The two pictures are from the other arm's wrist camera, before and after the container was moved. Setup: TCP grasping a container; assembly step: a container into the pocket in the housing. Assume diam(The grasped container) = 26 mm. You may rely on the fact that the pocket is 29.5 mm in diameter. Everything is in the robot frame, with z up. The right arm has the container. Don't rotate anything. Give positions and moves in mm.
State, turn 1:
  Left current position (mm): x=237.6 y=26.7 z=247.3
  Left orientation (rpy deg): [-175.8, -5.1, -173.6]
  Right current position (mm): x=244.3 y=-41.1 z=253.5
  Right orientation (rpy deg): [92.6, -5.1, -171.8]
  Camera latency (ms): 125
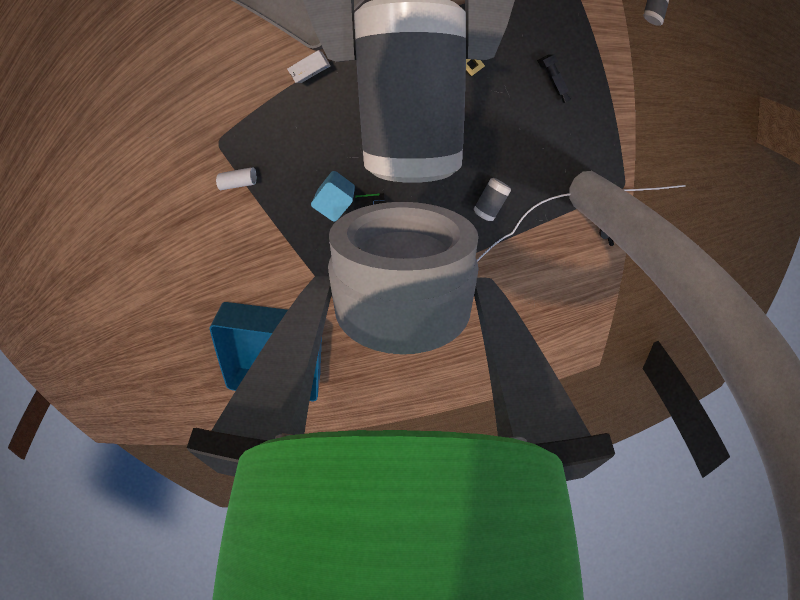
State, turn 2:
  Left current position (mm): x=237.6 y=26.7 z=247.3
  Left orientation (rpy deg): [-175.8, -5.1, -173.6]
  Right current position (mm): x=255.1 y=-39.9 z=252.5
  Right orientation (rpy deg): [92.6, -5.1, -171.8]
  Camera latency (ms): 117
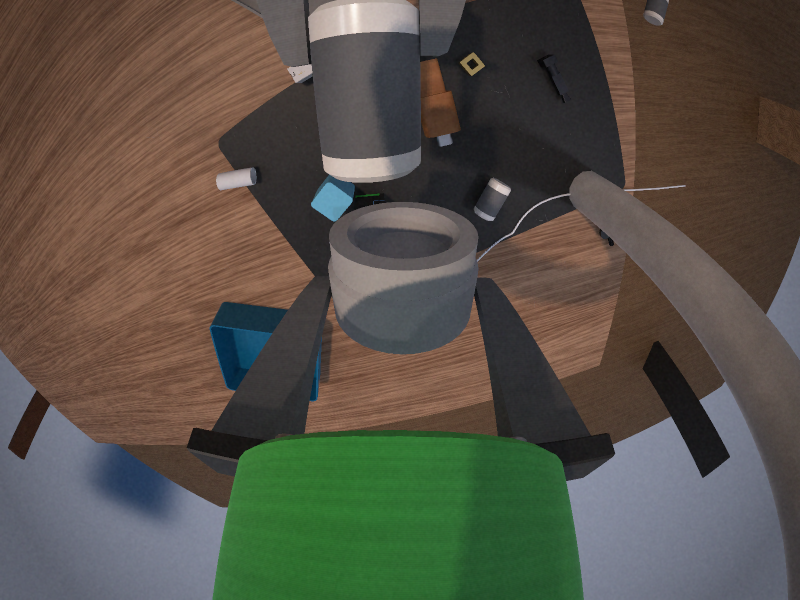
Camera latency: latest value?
117 ms
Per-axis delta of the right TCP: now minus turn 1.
x=10.8 y=1.2 z=-1.0
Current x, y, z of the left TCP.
x=237.6 y=26.7 z=247.3
